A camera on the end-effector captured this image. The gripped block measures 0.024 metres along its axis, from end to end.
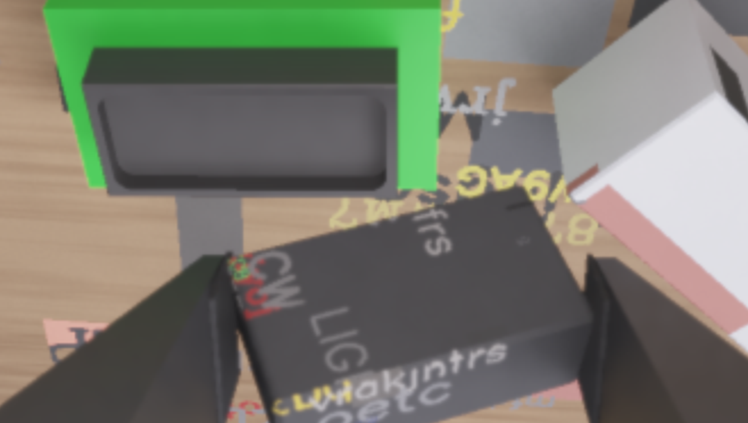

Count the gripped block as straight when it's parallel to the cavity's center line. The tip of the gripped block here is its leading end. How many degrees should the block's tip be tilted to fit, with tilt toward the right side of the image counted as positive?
21°
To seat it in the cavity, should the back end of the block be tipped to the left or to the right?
left
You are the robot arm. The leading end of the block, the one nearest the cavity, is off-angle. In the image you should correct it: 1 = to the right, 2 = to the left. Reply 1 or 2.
1
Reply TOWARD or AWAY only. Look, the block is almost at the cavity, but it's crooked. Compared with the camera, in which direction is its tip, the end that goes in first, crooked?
TOWARD
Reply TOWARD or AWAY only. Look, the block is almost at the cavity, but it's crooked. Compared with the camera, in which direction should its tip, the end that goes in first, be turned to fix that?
AWAY
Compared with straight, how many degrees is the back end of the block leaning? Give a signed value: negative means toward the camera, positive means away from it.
+6°
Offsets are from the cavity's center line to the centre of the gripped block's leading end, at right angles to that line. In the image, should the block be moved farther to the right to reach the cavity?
No
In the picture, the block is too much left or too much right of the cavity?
Too much right
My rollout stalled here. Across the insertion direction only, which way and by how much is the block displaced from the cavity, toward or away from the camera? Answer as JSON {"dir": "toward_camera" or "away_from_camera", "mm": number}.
{"dir": "toward_camera", "mm": 7.7}
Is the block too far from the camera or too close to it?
Too close to the camera, by 7.7 mm.
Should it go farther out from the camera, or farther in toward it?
Farther out from the camera, 7.7 mm.
